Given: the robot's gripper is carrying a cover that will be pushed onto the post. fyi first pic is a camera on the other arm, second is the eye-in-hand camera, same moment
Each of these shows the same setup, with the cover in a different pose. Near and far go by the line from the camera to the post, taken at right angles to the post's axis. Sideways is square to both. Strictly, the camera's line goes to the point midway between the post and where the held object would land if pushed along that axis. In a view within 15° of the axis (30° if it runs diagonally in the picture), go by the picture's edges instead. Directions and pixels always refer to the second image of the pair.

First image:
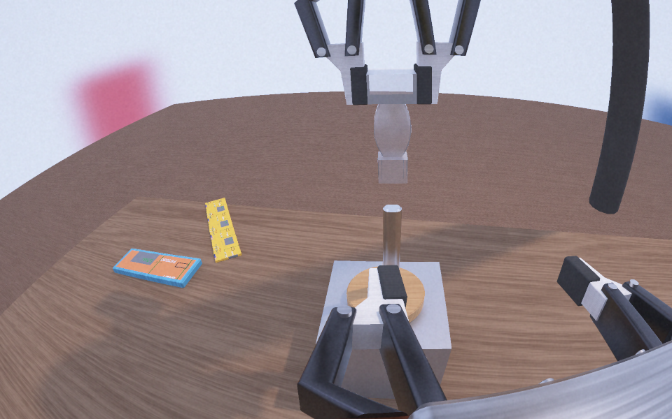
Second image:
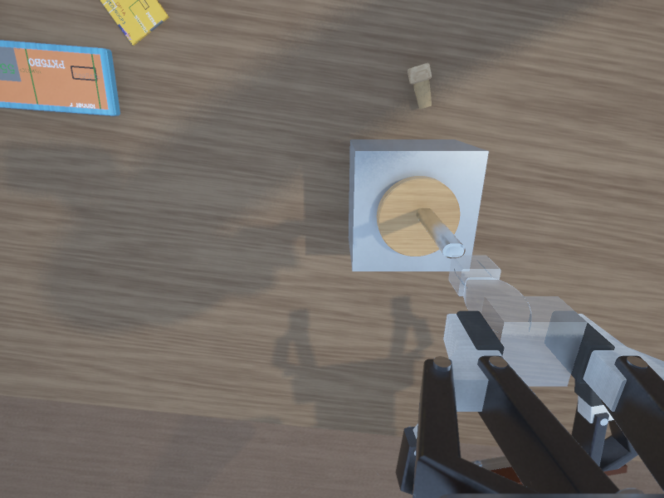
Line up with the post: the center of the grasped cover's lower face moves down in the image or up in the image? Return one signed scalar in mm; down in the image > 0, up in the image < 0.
0.0
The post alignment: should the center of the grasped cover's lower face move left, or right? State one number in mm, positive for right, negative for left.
0.0
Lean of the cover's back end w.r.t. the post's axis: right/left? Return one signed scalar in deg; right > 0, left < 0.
0
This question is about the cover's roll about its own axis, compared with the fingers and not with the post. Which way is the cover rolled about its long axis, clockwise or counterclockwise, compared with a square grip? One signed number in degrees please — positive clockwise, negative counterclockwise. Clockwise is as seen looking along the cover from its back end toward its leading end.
0
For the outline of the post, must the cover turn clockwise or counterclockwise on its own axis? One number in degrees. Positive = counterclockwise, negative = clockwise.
0
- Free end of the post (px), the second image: (454, 251)

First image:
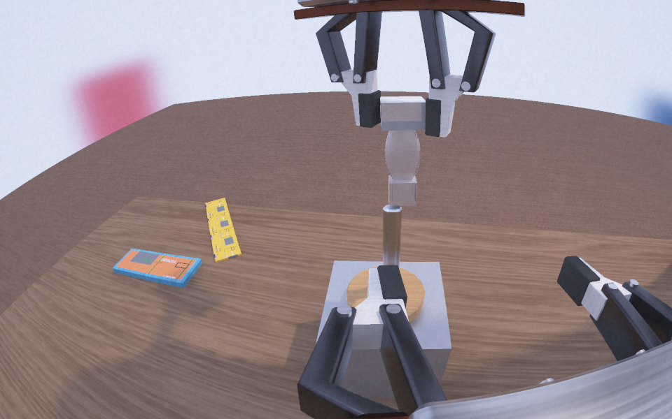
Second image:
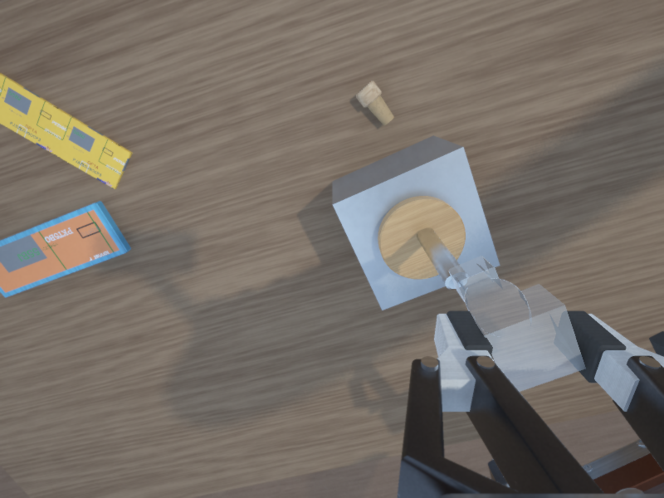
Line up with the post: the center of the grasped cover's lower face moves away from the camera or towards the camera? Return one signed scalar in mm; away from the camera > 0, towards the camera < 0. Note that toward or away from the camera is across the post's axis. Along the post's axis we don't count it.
+1.8
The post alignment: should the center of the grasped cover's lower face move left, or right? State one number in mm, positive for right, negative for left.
-6.6
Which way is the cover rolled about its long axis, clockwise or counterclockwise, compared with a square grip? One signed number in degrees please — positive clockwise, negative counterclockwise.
-26
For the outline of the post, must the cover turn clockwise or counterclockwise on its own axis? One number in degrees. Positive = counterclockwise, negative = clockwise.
-2
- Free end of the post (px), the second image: (457, 282)

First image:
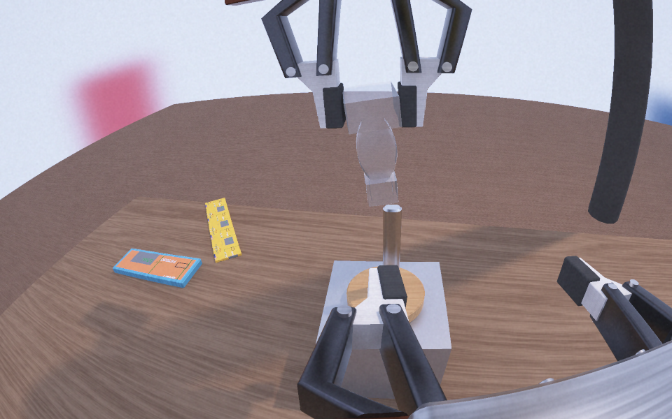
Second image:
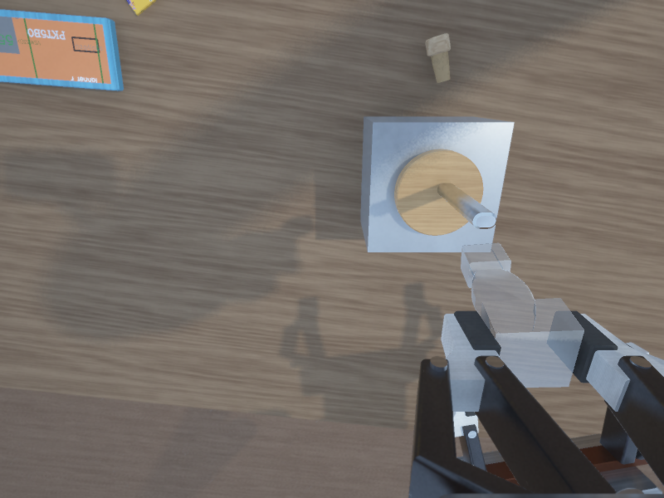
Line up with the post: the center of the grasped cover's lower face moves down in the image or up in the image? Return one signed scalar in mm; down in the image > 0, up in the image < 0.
-12.4
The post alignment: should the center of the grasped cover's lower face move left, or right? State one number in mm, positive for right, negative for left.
+5.9
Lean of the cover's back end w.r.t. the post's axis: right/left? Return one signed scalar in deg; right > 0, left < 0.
-5
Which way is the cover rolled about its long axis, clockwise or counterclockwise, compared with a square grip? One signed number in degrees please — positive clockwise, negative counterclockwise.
-7
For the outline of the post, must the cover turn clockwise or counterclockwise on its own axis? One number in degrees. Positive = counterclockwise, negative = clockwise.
-7
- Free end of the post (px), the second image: (485, 221)

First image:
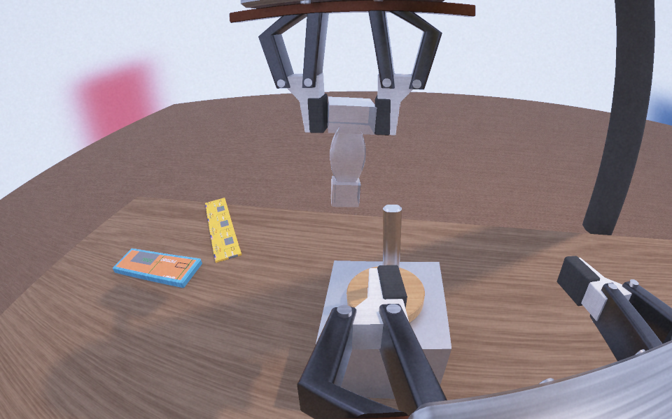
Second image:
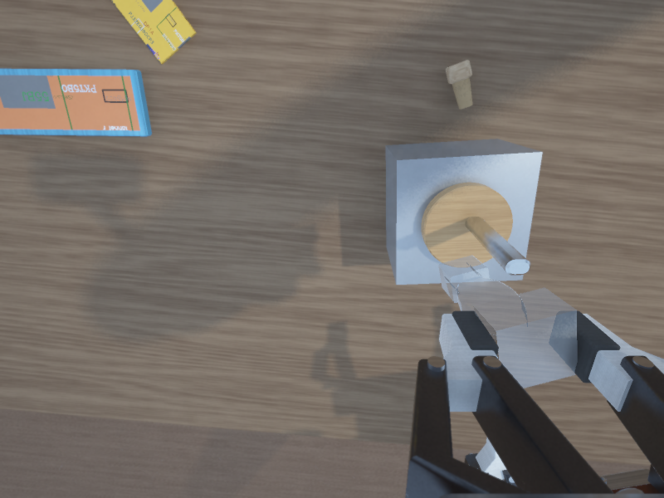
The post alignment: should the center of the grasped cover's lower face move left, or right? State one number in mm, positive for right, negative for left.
+22.7
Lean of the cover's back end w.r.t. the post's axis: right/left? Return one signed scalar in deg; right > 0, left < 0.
+7
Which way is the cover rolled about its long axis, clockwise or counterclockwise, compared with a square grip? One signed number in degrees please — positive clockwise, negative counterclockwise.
-14
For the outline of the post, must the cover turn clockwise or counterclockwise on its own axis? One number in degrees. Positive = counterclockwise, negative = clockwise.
-11
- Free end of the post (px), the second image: (519, 268)

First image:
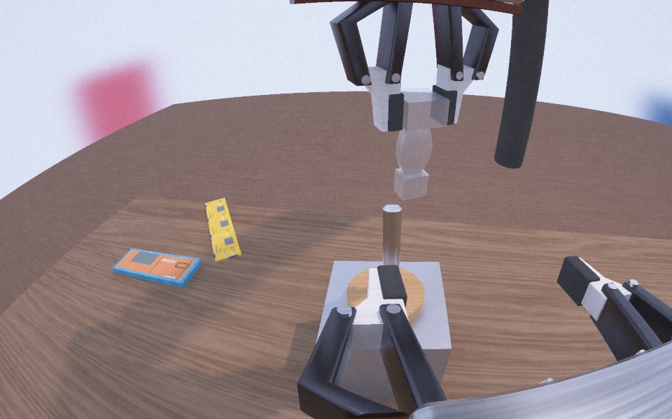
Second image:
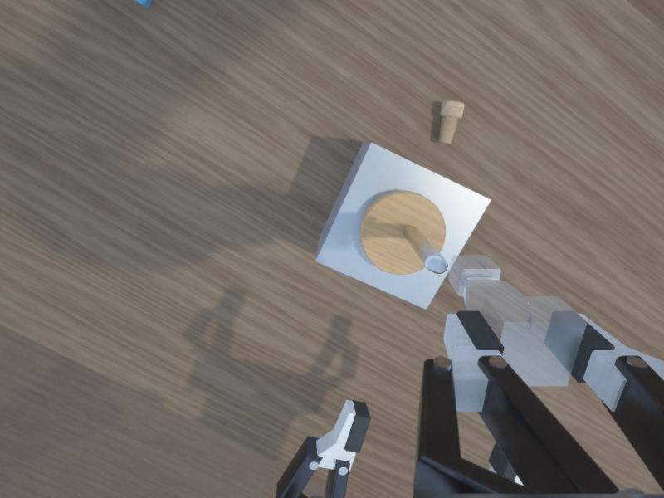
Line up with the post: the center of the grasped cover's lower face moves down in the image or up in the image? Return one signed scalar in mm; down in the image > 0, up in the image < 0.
+1.2
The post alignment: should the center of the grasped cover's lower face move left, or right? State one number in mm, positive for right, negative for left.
-12.4
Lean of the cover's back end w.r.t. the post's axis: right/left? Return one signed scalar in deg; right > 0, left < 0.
+1
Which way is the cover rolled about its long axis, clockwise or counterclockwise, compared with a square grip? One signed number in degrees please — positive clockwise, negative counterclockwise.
0
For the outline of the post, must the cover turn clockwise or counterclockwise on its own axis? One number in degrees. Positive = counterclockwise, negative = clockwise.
-25
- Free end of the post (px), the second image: (437, 265)

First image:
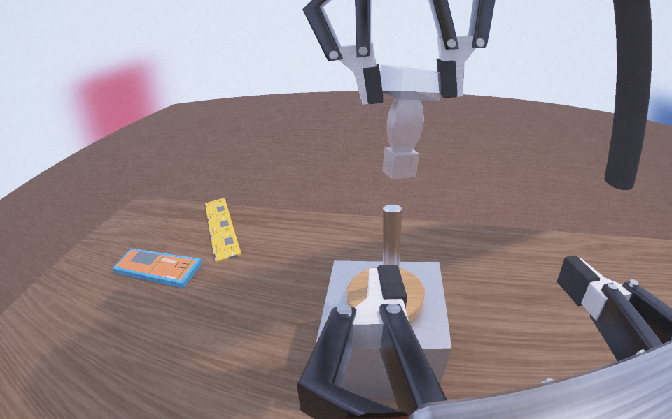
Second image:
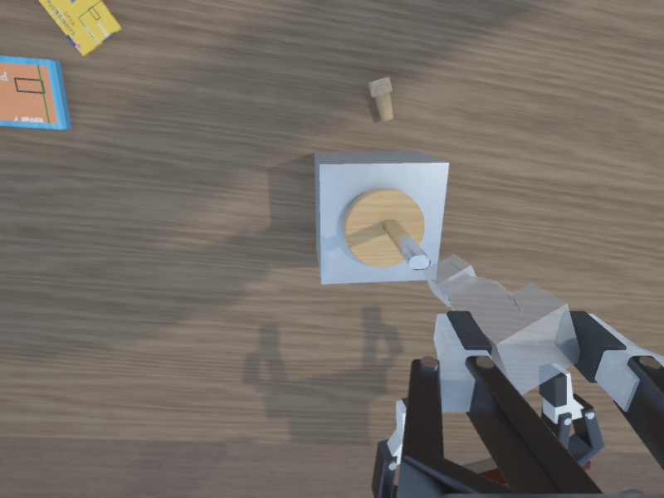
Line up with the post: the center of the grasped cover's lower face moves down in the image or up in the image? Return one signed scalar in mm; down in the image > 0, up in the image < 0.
+3.9
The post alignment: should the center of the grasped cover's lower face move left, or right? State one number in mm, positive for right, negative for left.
-3.8
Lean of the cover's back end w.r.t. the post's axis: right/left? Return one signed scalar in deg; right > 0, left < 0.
+7
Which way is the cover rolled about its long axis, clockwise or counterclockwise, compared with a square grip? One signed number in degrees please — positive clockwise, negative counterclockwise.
-28
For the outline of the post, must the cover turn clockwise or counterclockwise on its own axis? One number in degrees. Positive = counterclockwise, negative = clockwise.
-27
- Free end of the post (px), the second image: (420, 263)
